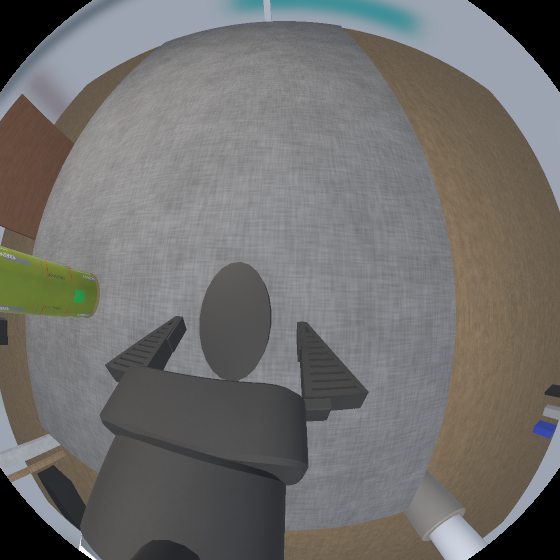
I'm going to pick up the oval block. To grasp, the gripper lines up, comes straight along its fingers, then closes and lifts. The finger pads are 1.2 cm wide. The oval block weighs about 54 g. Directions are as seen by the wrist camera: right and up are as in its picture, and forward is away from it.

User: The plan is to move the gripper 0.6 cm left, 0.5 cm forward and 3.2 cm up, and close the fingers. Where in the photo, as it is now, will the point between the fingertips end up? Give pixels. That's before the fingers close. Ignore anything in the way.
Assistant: [229, 277]

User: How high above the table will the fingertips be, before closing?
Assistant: 3.4 cm

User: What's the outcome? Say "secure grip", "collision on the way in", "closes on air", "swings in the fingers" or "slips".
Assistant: closes on air
